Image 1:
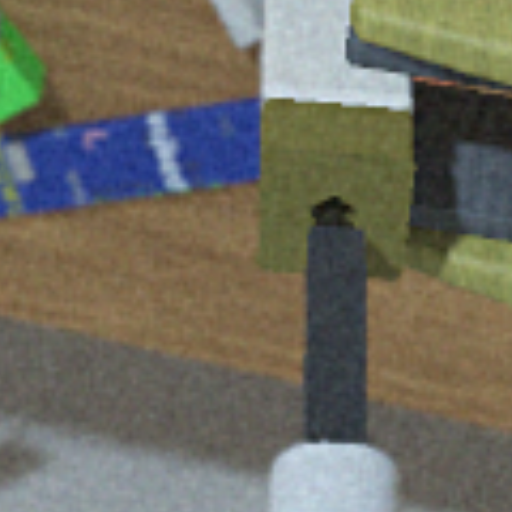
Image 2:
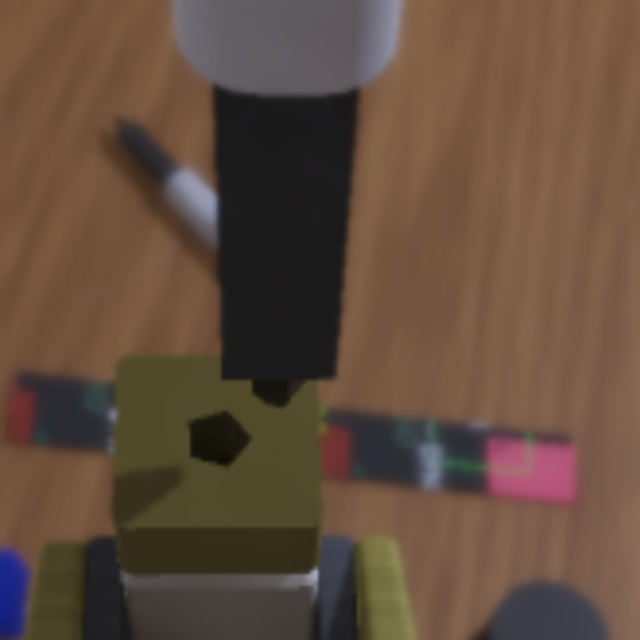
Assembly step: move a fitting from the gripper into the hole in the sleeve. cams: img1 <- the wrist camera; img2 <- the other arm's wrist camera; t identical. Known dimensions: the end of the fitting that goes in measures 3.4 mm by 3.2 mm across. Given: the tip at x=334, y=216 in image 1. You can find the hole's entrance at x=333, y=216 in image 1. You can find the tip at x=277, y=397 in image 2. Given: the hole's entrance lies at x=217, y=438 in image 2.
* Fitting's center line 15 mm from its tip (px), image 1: x=334, y=359
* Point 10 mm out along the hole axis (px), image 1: x=334, y=307
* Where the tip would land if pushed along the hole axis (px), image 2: x=276, y=436
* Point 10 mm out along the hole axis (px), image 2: x=213, y=335
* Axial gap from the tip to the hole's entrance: 4.0 mm
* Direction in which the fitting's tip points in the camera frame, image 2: [-0.06, 0.40, 0.91]
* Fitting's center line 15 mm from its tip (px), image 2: x=281, y=216
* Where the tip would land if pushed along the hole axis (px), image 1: x=334, y=180
